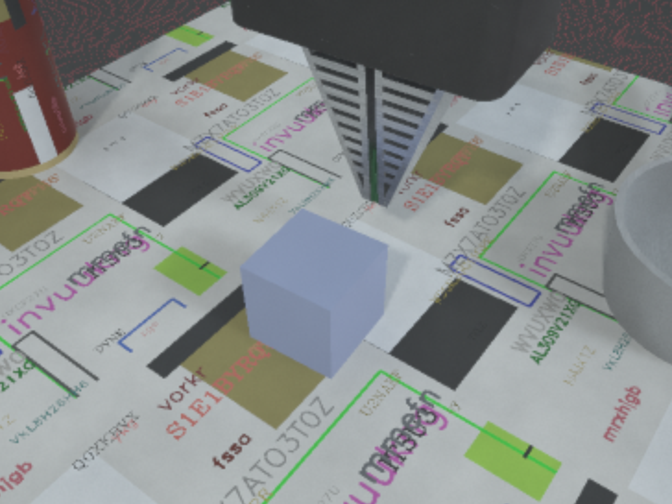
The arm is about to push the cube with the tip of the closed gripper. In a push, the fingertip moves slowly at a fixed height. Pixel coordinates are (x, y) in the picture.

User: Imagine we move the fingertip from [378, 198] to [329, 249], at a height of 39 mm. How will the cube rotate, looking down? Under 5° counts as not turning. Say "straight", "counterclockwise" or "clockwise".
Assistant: straight
